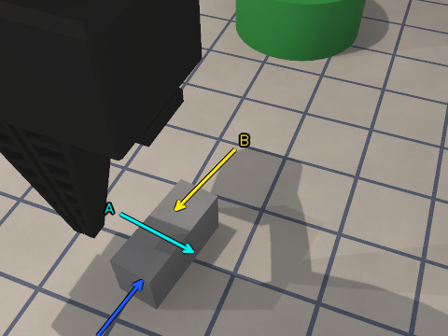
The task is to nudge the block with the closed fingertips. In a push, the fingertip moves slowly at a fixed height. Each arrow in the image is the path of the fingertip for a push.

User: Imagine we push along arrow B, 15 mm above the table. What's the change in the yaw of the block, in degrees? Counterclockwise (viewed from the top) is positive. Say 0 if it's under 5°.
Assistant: 9
